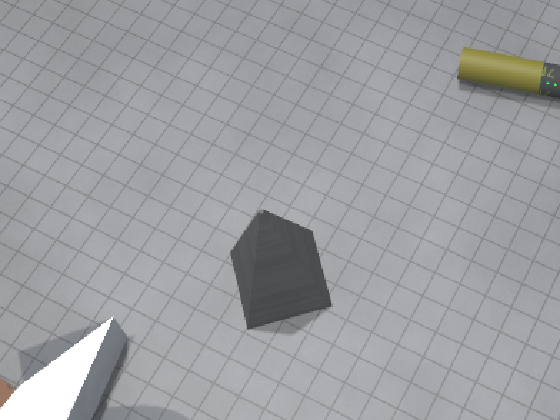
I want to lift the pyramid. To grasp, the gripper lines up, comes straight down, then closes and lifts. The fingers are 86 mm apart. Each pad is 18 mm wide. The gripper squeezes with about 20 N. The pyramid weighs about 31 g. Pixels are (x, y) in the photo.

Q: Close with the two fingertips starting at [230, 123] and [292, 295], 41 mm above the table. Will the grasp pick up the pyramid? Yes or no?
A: Yes
